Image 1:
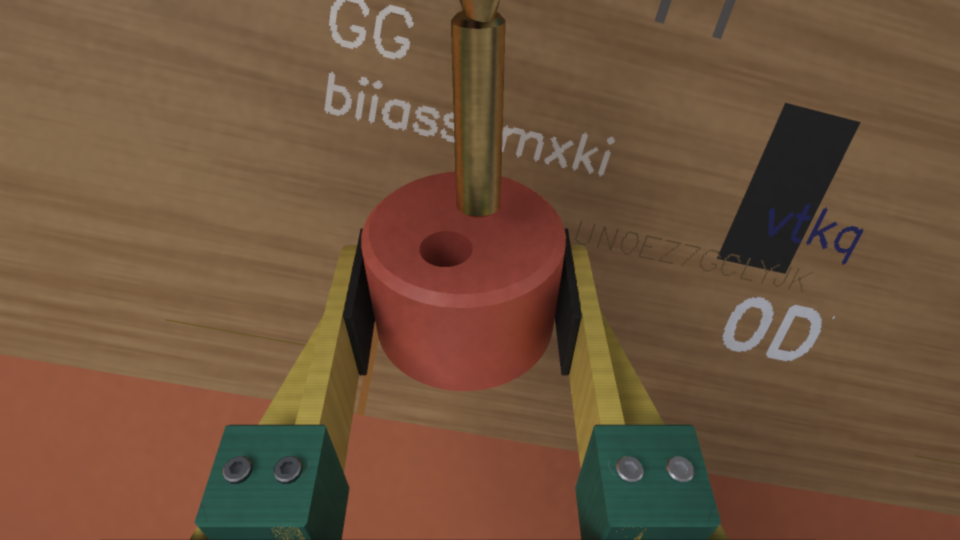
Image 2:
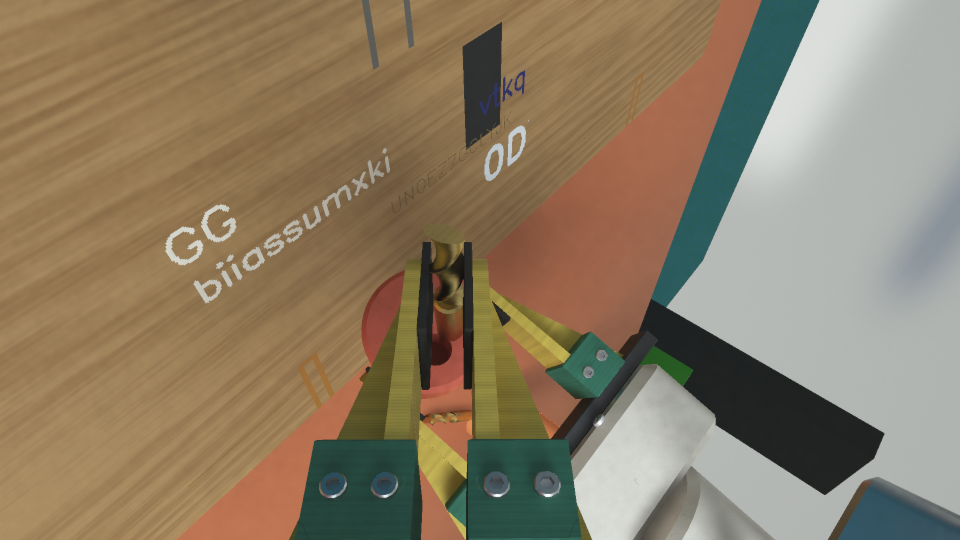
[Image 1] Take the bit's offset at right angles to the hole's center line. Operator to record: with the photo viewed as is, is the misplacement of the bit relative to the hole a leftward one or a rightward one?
Rightward
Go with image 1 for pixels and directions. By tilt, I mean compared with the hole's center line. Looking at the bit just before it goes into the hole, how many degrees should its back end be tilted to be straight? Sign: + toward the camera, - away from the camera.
+6°
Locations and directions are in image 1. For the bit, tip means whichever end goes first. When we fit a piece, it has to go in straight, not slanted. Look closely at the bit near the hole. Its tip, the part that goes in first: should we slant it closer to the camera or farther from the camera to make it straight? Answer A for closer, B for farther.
B
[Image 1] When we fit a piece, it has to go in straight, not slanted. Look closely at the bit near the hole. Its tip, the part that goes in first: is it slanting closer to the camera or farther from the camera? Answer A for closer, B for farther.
A
